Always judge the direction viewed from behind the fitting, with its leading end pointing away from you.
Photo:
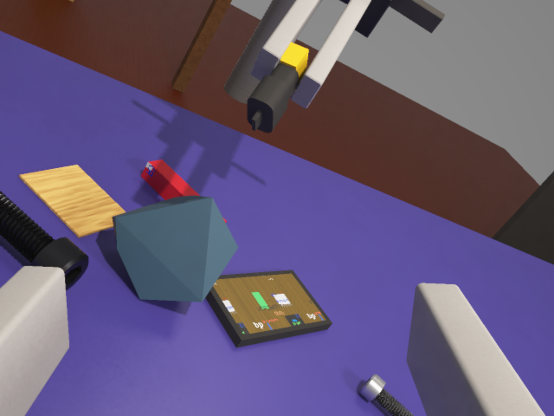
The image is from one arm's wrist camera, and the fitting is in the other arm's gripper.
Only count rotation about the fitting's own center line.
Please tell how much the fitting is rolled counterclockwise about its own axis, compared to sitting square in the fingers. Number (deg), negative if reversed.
-16

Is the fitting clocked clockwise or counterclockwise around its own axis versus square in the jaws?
Clockwise
